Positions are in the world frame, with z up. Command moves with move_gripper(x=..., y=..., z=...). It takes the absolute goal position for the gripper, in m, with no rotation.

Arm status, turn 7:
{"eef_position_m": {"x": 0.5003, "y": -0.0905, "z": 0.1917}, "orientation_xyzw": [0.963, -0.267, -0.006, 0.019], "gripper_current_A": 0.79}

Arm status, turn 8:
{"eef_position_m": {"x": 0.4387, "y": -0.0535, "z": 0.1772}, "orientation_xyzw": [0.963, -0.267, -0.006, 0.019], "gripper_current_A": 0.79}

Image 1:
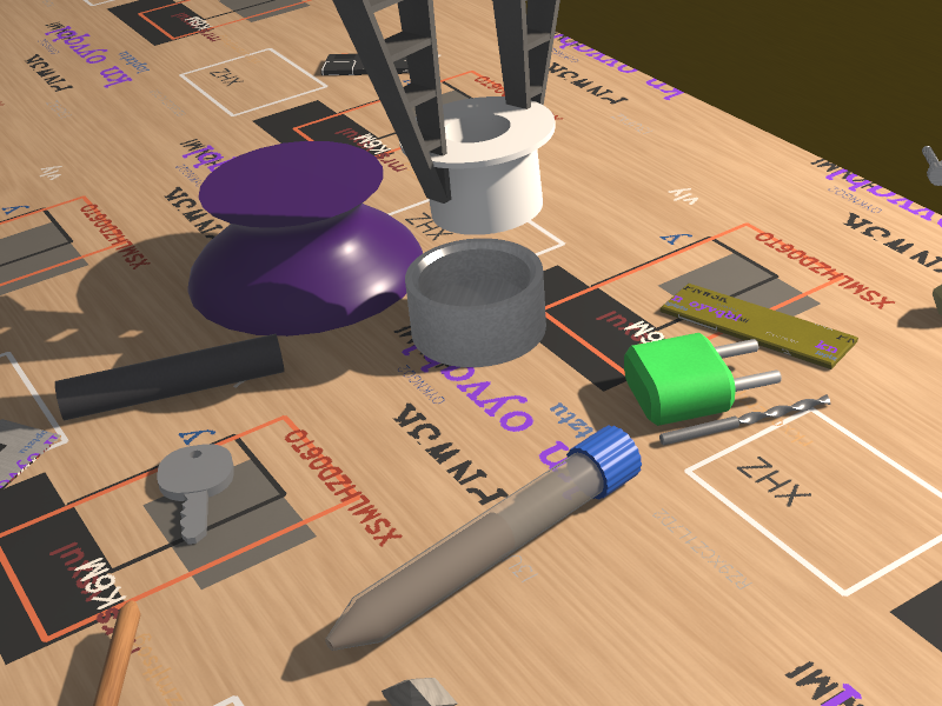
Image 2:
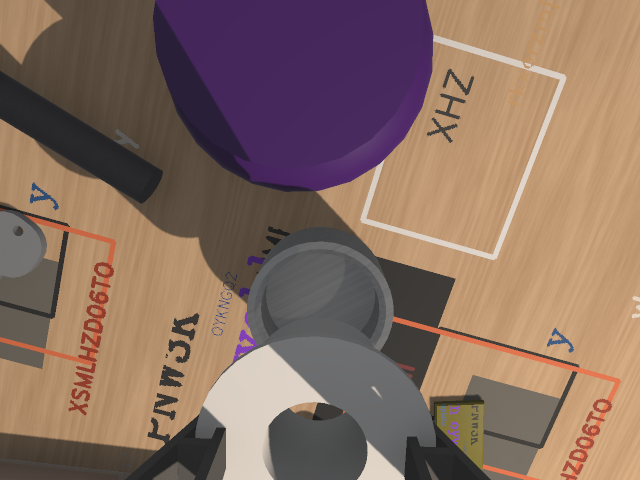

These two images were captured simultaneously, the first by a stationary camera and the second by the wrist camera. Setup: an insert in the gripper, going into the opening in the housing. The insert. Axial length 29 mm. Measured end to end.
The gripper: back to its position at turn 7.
move_gripper(x=0.5003, y=-0.0905, z=0.1917)
